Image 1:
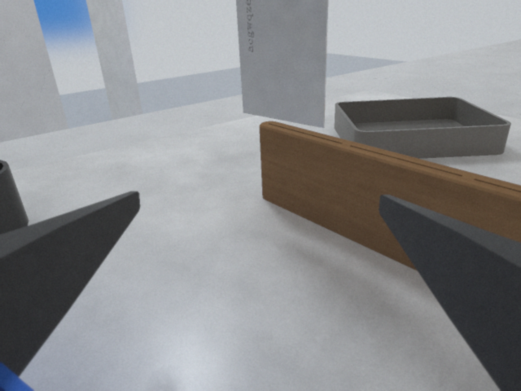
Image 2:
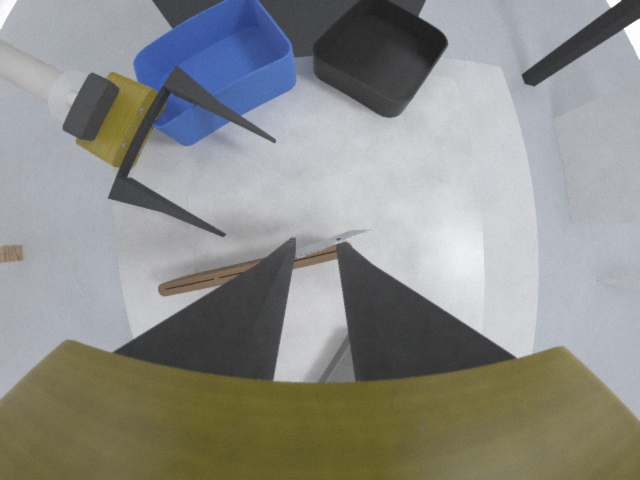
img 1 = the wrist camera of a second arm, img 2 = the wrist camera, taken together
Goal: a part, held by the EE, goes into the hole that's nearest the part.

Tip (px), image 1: (280, 119)
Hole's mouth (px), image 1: (302, 132)
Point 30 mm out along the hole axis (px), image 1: (302, 76)
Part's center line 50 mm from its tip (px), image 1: (278, 16)
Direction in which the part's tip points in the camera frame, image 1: [0.04, 0.89, 0.45]
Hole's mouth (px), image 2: (314, 256)
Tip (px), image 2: (318, 242)
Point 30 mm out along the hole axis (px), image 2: (314, 260)
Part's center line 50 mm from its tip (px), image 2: (318, 245)
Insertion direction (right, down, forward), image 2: [0.00, -0.03, 1.00]
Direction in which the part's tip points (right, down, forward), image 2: [0.00, -0.03, 1.00]
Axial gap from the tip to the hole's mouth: 8.5 mm
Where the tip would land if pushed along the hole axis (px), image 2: (318, 242)
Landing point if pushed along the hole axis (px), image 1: (281, 135)

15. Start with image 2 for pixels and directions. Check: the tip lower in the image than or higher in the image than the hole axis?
Higher

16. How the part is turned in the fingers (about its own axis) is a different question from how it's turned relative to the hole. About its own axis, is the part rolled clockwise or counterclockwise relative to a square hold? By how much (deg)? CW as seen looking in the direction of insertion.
Counterclockwise, 21°

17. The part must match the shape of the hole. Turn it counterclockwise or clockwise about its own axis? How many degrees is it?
Clockwise, 7°
